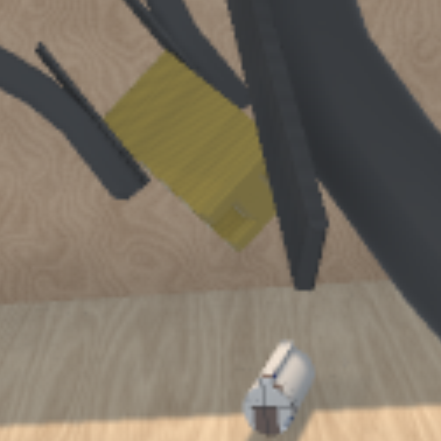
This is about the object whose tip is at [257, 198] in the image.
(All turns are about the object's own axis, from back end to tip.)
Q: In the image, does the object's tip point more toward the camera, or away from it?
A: Toward
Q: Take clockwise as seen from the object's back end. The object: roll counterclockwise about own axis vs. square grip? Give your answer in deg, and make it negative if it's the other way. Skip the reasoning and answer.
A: -16
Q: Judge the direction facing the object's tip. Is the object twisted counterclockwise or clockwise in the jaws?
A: Counterclockwise
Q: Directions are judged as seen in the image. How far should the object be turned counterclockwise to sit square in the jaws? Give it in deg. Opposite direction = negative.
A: -16
